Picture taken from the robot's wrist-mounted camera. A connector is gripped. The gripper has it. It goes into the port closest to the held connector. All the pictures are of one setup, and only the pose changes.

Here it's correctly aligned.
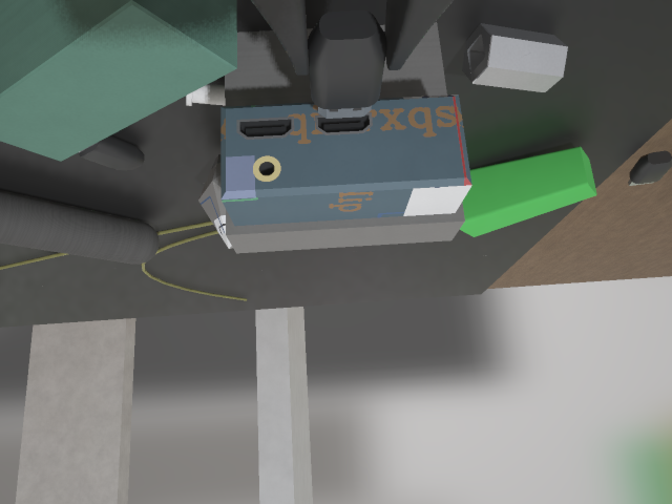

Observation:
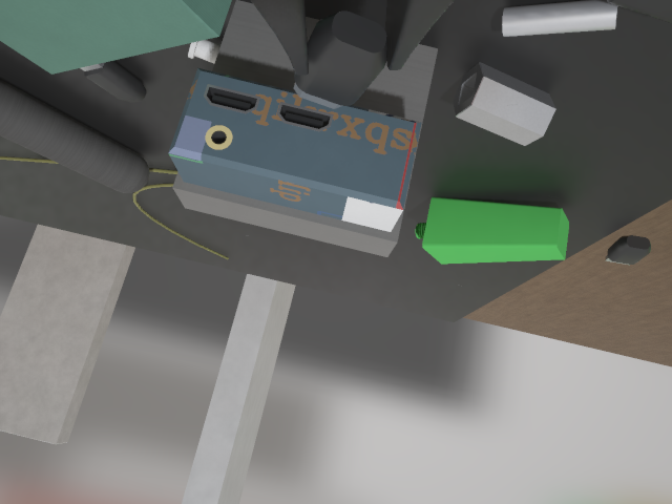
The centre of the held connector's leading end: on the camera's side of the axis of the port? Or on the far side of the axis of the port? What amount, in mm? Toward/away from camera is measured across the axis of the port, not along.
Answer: 0.4 mm to the camera's side
